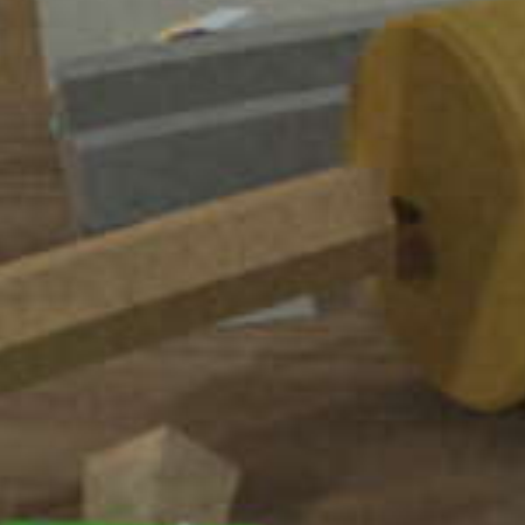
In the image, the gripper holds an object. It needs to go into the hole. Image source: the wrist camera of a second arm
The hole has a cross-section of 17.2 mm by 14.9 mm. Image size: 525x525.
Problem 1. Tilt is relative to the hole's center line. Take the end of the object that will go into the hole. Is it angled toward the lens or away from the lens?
Toward the lens
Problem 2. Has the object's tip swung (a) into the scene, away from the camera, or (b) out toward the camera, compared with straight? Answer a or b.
b
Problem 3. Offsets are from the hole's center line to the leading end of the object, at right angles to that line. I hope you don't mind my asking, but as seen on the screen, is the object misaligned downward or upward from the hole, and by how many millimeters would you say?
Upward, 6 mm
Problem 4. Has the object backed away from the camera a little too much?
No
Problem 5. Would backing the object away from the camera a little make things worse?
No
